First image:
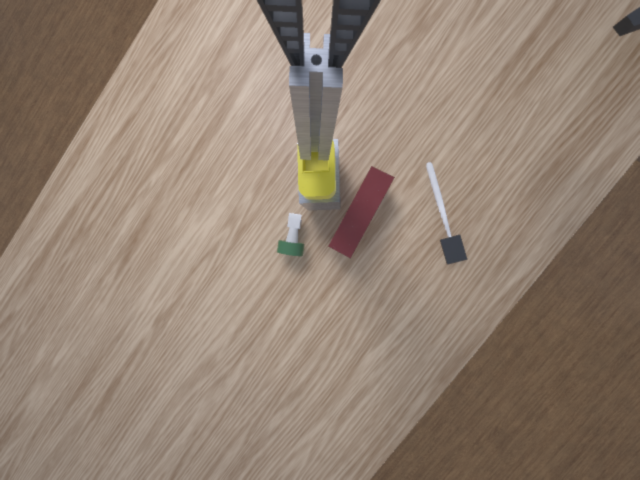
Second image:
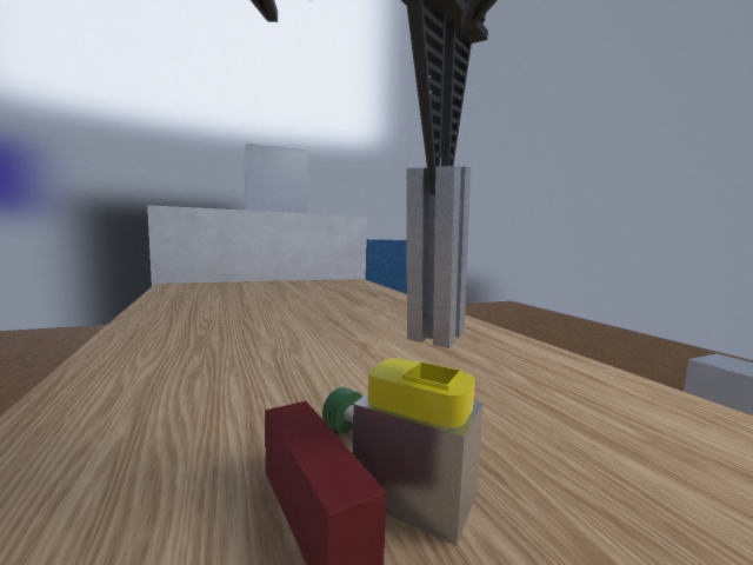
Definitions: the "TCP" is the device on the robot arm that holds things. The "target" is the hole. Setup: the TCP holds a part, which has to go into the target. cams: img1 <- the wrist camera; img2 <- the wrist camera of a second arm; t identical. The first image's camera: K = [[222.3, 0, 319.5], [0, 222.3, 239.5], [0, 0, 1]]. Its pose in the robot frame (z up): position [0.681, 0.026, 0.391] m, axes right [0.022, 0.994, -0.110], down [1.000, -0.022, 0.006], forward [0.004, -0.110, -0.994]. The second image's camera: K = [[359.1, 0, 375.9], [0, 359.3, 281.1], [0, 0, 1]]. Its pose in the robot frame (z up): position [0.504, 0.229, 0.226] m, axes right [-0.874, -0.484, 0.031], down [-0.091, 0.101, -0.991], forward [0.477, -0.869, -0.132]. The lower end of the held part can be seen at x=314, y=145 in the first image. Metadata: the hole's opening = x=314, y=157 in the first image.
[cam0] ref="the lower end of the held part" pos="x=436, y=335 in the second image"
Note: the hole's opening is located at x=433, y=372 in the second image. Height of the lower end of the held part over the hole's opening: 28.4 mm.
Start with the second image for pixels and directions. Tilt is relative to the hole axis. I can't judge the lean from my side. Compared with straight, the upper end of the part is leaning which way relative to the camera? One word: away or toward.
toward
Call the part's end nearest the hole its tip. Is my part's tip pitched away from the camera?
Yes.
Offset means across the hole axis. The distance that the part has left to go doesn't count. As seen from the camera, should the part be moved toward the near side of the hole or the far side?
far
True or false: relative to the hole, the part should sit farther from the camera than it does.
True
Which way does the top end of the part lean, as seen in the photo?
Left
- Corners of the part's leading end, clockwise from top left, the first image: x=300, y=131, x=329, y=132, x=328, y=160, x=300, y=159
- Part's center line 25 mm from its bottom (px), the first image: x=315, y=134
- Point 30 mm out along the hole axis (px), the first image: x=311, y=147
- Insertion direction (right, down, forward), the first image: [0.11, -0.01, 0.99]
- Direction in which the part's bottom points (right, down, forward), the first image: [-0.03, 0.01, 1.00]
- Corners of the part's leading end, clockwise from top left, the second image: x=407, y=339, x=425, y=324, x=464, y=332, x=449, y=348
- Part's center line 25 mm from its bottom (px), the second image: x=436, y=301
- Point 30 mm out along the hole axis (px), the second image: x=435, y=331
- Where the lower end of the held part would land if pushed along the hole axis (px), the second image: x=434, y=374
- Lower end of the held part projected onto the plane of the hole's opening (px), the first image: x=317, y=155
